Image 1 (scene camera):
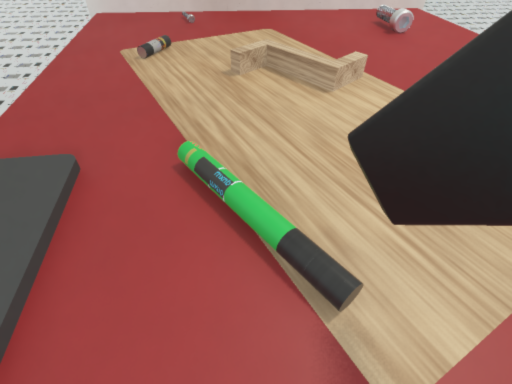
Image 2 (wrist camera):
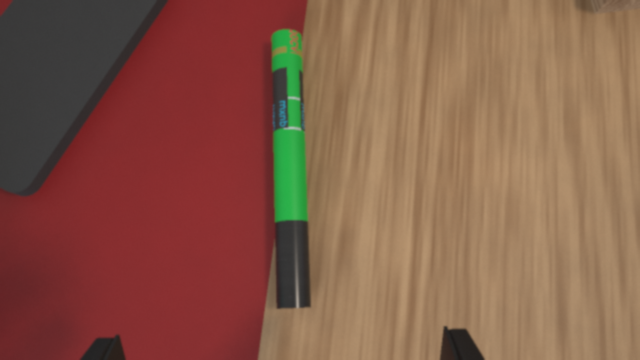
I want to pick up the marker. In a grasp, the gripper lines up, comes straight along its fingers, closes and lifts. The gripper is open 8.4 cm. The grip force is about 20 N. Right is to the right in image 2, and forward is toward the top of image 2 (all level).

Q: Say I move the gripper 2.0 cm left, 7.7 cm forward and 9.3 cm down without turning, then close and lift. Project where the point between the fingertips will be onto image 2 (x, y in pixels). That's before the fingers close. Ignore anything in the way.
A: (260, 165)

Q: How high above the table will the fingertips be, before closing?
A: 1.2 cm

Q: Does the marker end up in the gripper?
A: Yes
